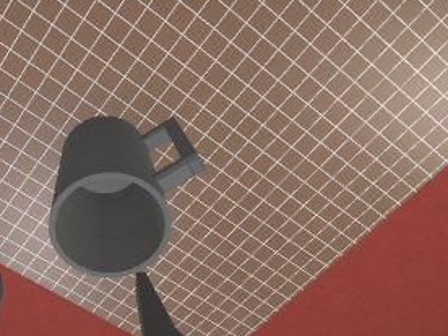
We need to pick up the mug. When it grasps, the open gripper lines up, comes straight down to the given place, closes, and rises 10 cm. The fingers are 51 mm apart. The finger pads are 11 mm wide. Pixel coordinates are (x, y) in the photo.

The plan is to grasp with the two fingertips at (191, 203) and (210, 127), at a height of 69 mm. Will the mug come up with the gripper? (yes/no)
no
